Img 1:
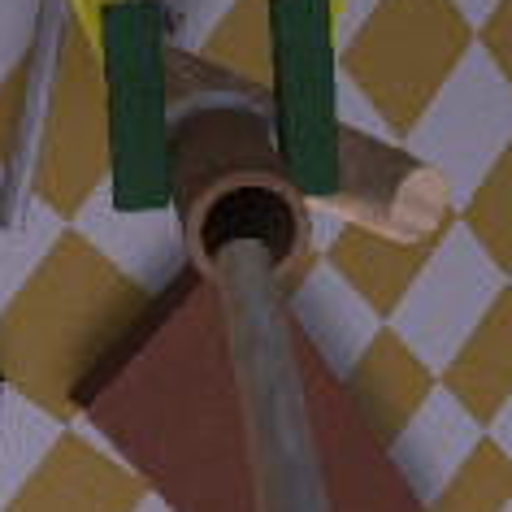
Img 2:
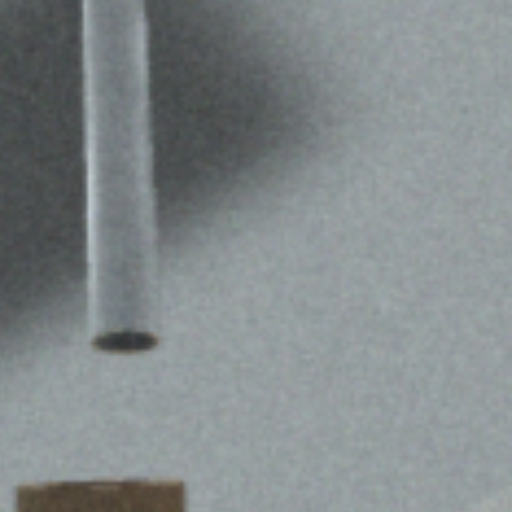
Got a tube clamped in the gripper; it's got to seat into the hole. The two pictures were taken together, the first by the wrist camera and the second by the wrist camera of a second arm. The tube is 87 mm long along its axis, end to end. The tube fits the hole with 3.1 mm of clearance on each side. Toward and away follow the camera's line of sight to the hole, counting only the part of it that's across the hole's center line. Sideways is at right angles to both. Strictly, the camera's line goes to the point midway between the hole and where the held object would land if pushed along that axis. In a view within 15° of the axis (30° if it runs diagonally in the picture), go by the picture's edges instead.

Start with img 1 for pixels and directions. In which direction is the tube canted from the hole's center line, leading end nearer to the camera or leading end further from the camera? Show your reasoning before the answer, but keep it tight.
Leading end at [242, 260]
30 mm back along its center line: [276, 427]
If it were straight, that would be at [282, 364]
The difference has a component of 62.1 px further from the camera
At about 7.76 px/mm, that's 62.1 / 7.76 = 8.0 mm
Its back end leans asin(8.0 / 30) = 15° that way, so its leading end points nearer to the camera
Final answer: Nearer

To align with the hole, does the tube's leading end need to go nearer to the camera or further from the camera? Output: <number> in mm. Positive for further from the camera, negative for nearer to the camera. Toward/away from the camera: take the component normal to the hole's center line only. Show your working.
Img 1: leading end at [242, 260], hole at [248, 231]
Img 2: leading end at [125, 342], hole at [99, 483]
Let g be the gap along the axis, d the offset away from img 1's camera, and s the offset to the right in img 1
s ≈ -2.3 mm
In img 1 it looks 3.1 mm out along the axis: 0.39 g + 0.92 d + 0.01 s = 3.1
In img 2 it looks 14.5 mm out along the axis: 1.0 g + 0.04 d - 0.02 s = 14.5
Solving: g = 14.6 mm, d = -2.8 mm
Final answer: 2.8

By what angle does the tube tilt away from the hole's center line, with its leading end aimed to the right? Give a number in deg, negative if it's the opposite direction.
6
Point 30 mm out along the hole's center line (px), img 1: [286, 322]
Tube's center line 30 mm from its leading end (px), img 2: [117, 94]
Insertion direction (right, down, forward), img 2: [0.03, 1.00, -0.07]
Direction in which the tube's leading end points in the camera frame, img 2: [0.00, 0.94, -0.35]
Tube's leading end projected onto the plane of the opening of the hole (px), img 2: [129, 483]
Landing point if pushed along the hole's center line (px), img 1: [226, 220]

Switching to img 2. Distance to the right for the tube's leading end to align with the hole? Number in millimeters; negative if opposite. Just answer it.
-3.1
